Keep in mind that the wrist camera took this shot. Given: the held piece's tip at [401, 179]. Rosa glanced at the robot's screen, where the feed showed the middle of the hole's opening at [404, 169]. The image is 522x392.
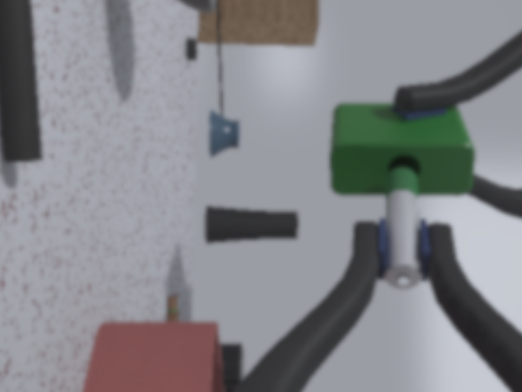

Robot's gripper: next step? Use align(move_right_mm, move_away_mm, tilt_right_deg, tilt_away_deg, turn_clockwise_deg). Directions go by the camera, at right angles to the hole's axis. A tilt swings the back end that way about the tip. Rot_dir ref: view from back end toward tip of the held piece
align(1.5, -3.1, 4, -11, 0)
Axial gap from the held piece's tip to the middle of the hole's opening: 1 mm
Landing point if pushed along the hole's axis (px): [400, 178]
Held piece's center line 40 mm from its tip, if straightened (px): [410, 246]
